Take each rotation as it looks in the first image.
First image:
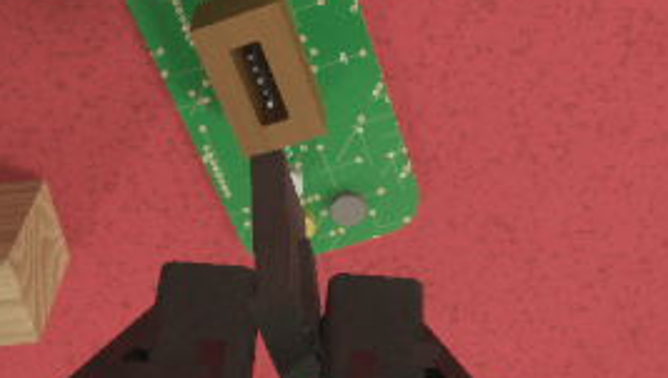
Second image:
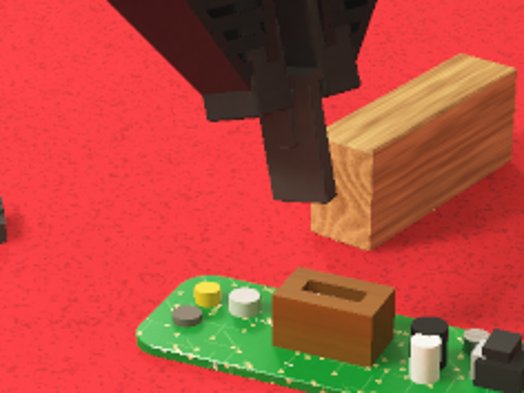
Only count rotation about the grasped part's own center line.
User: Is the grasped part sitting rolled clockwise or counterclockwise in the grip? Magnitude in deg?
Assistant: Counterclockwise, 16.9°
